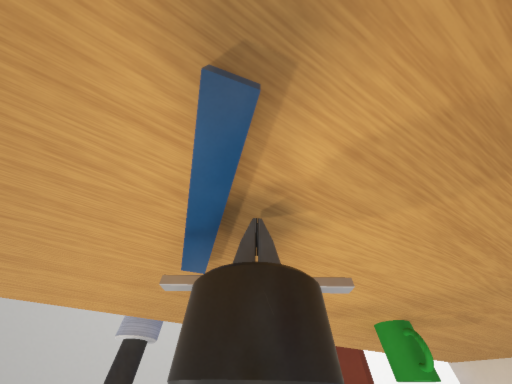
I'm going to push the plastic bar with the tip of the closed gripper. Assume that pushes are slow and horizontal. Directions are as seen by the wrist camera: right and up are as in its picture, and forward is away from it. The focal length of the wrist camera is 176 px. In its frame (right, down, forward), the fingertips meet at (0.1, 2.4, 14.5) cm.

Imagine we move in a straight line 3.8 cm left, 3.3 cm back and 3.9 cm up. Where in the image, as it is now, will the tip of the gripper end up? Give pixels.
(197, 168)

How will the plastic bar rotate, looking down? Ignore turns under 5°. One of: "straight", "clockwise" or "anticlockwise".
anticlockwise

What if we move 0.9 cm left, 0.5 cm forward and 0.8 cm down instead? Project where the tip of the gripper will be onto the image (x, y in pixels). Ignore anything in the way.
(246, 229)

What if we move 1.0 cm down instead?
(257, 233)

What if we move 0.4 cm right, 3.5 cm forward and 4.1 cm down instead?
(260, 255)
